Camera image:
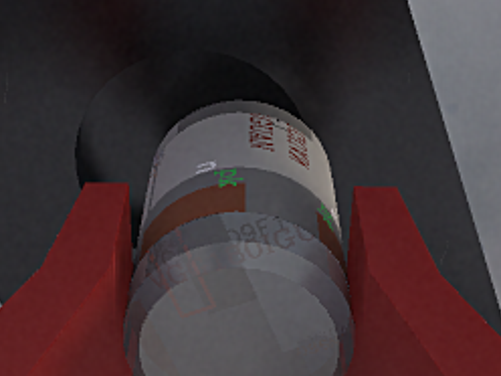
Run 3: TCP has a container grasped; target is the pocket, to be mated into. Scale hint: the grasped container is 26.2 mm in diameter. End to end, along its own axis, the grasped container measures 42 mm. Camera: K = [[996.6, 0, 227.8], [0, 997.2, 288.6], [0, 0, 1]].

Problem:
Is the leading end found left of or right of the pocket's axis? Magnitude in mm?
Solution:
Right, 7 mm
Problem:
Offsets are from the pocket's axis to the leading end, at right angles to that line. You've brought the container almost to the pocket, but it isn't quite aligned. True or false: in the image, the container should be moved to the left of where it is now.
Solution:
True
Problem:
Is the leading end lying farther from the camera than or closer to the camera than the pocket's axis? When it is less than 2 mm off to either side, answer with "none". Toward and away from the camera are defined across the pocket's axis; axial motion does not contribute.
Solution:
none
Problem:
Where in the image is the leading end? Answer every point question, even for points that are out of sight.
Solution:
[240, 179]
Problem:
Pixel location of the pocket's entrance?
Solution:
[193, 163]
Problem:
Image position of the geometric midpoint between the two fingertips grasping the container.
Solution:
[239, 271]
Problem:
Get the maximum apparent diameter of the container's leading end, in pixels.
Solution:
151 px
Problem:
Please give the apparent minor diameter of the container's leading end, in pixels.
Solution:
135 px
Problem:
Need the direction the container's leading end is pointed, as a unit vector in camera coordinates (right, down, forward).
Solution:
[0.02, -0.55, 0.84]
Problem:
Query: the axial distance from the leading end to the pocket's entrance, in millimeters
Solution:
3 mm
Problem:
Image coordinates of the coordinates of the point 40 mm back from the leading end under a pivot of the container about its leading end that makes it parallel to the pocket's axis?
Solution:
[253, 341]
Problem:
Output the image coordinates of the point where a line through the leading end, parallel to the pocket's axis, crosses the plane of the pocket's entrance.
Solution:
[240, 171]
